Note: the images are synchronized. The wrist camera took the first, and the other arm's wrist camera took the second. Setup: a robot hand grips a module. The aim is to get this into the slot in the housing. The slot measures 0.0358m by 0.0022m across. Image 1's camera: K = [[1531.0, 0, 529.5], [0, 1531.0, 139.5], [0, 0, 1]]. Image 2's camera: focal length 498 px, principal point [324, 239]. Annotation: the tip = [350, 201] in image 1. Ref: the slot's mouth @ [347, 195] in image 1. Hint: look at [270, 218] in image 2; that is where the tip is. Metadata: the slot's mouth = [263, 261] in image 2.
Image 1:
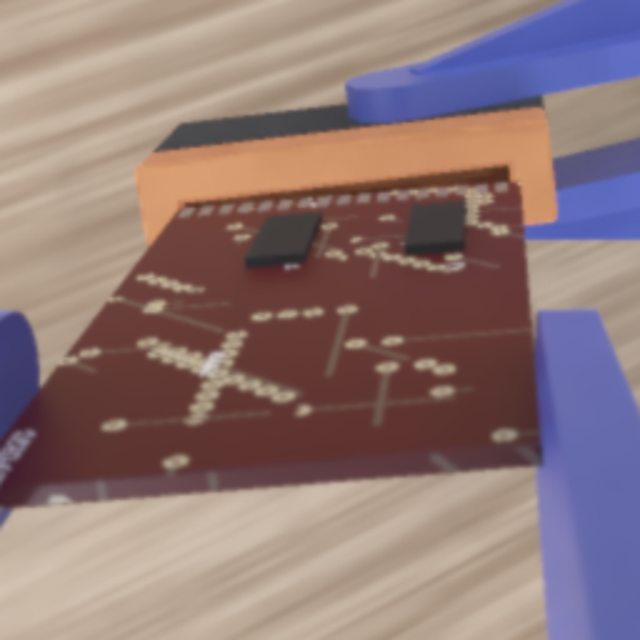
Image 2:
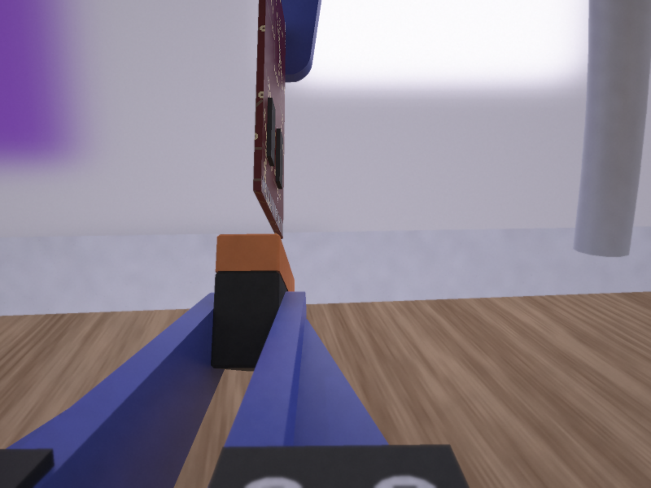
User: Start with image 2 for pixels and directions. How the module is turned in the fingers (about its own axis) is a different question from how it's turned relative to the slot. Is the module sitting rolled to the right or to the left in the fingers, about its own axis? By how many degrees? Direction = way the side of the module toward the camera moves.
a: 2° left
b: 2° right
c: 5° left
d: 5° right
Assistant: d

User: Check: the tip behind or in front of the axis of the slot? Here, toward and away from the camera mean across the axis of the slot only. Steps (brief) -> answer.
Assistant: Image 2: tip at [270, 218], slot at [263, 261]
Image 1: tip at [350, 201], slot at [347, 195]
Let g be the gap along the axis, d the offset away from image 2's camera, and s the offset to the right in image 2
s ≈ 1.4 mm
In image 2 it looks 9.8 mm out along the axis: 0.97 g - 0.22 d = 9.8
In image 1 it looks 0.6 mm across the axis (right is positive): -0.83 d - 0.56 s = 0.6
Solving: g = 9.7 mm, d = -1.7 mm
Answer: In front

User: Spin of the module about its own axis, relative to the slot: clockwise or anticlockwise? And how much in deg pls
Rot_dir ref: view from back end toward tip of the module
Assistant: Clockwise, 2°

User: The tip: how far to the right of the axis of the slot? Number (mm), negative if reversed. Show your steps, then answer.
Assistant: Tip at [270, 218], slot at [263, 261]
Gap along the axis ≈ 9.6 mm
Pushed straight in, it lands at [269, 259]
Its miss has a component of 6.3 px to the right
Scale that way ≈ 4.45 px/mm
Offset = 6.3 / 4.45 = 1.4 mm
Answer: 1.4

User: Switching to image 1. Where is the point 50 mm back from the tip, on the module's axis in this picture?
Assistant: [288, 380]

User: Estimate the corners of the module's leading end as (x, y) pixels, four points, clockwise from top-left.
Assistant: [179, 207], [520, 180], [521, 195], [181, 222]

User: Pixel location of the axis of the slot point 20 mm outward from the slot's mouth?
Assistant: [328, 246]

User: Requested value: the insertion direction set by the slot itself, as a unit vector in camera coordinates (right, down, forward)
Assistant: [-0.02, -0.21, 0.98]

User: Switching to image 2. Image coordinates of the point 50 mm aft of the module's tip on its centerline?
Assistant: [273, 33]

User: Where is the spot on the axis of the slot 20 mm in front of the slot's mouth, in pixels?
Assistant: [265, 179]

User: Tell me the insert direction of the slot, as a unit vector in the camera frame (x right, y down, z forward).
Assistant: [0.01, 0.96, -0.27]

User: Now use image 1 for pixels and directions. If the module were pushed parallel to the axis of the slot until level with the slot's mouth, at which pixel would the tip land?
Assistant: [358, 179]
